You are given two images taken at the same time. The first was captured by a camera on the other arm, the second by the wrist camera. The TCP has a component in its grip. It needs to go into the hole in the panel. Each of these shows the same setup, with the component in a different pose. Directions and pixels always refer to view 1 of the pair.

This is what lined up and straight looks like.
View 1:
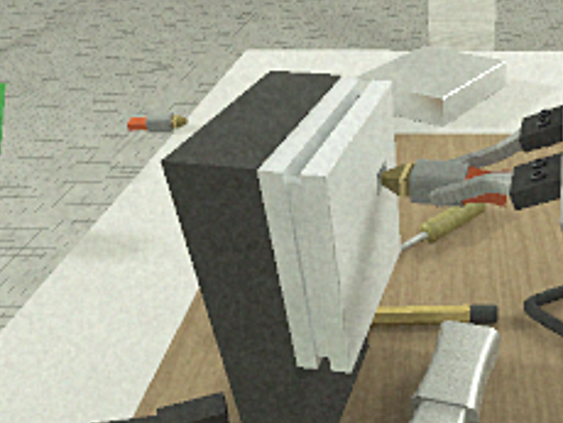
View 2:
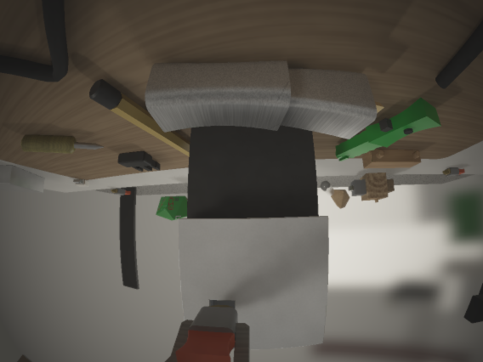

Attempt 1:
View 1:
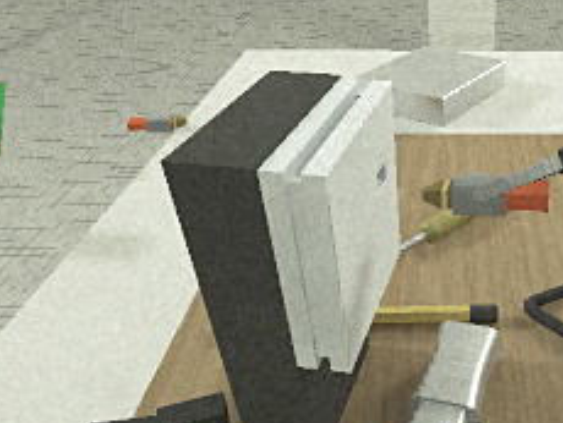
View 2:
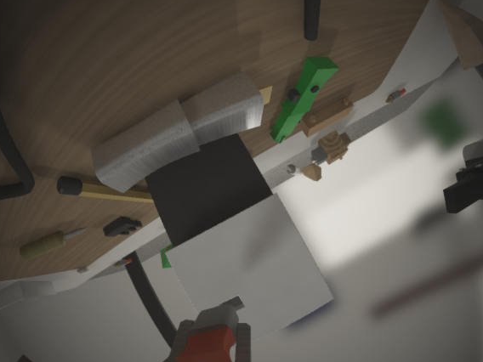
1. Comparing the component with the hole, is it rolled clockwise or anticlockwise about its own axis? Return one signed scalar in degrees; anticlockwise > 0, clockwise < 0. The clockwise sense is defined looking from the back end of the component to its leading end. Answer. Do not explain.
-8
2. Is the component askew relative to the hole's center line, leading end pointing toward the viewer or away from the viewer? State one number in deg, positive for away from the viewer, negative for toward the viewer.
1
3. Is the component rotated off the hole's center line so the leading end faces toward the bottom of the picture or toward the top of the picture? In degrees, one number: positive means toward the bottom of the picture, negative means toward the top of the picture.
3
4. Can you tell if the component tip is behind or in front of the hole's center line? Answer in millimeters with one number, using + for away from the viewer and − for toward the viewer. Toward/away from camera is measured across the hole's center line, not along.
2.8
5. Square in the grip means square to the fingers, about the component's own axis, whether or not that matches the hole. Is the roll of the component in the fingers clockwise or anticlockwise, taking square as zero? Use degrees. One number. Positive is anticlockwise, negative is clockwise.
20

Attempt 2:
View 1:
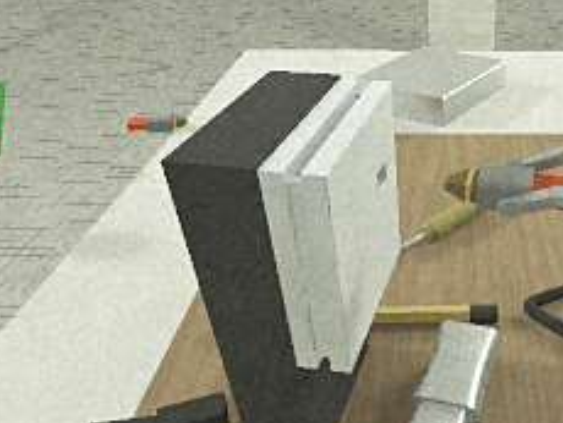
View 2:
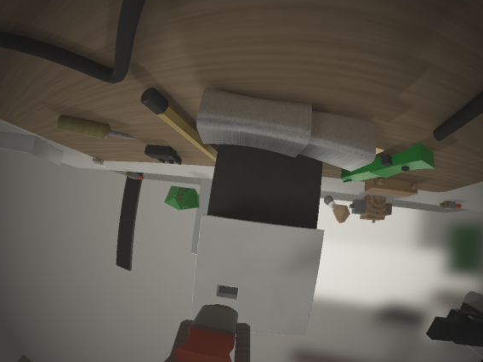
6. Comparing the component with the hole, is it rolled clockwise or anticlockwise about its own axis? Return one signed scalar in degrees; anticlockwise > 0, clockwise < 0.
0
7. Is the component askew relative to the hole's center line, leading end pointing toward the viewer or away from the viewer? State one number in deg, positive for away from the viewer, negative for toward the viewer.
0
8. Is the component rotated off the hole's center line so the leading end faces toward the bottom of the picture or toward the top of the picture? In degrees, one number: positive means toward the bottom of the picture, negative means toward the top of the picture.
0
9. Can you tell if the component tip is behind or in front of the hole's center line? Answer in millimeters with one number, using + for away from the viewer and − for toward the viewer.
-0.3
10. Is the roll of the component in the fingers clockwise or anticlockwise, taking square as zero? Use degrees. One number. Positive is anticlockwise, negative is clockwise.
-9

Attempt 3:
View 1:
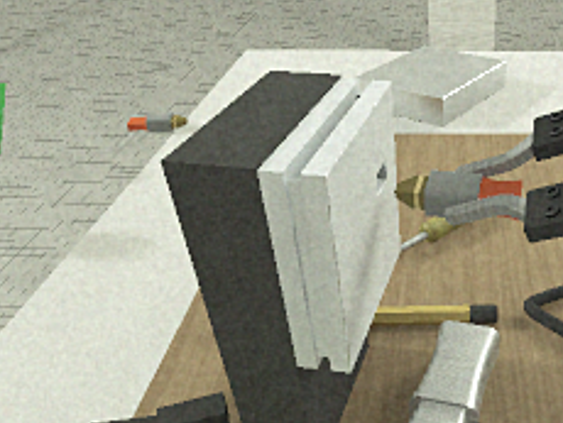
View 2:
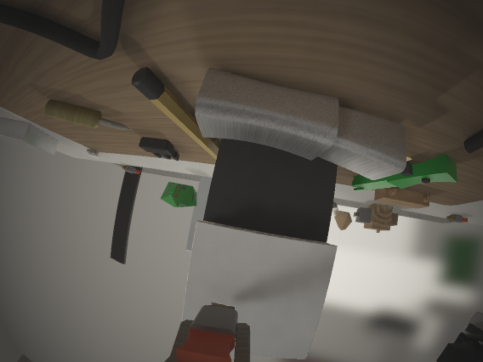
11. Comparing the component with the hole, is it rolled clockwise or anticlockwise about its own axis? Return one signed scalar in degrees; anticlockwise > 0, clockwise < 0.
6
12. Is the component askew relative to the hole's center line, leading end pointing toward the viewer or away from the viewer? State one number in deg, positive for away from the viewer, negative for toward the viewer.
-1
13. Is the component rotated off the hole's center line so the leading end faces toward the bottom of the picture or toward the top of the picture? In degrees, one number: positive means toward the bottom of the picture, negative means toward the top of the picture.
0
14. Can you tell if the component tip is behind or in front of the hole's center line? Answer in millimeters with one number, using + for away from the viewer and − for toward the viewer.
2.1
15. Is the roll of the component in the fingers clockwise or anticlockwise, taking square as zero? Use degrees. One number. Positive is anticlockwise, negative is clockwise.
-6

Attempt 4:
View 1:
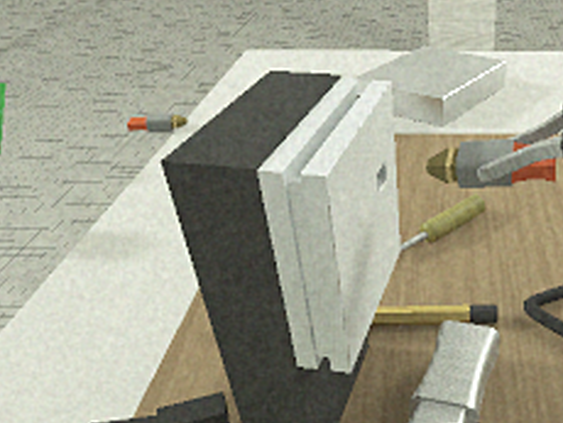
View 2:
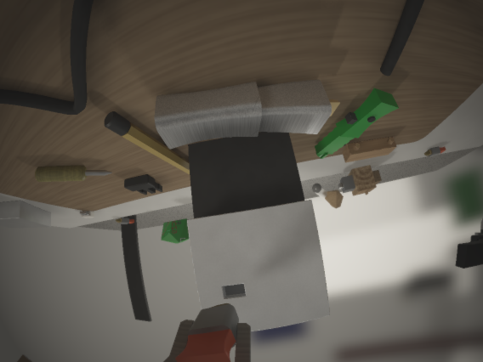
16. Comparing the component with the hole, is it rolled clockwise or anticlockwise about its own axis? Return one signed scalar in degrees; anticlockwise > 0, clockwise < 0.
7
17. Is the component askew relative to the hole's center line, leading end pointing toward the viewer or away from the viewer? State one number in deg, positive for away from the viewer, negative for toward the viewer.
3
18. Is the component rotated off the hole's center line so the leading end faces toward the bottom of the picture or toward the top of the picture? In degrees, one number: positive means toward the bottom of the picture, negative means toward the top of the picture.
7
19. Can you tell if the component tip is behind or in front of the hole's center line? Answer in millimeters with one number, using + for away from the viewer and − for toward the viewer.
2.3
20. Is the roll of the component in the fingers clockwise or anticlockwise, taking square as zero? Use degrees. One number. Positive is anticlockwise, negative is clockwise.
16

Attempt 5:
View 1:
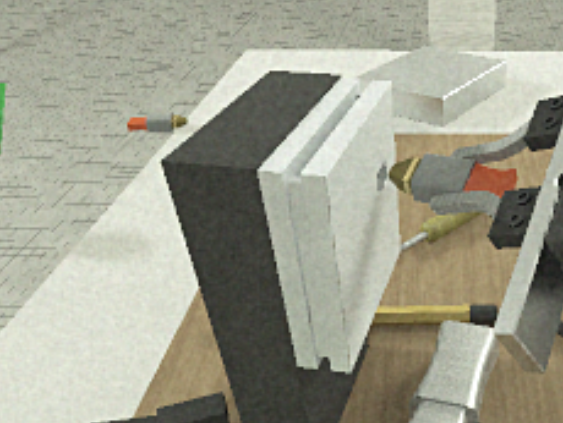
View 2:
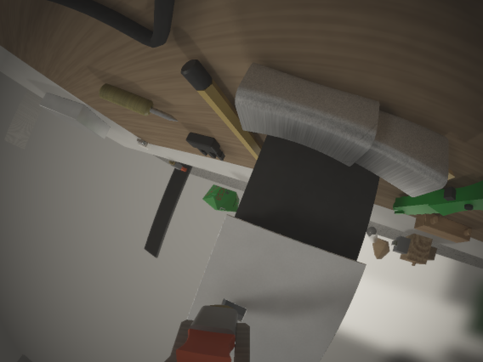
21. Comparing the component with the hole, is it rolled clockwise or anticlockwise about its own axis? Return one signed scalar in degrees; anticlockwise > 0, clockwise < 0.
17
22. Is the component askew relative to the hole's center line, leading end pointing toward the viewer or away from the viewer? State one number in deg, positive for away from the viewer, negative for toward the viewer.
11
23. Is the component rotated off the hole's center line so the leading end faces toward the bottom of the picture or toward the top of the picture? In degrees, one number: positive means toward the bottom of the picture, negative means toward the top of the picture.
-4
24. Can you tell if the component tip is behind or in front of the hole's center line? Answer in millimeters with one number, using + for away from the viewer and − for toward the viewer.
4.2
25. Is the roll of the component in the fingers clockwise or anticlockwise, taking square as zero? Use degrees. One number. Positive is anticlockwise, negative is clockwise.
-5
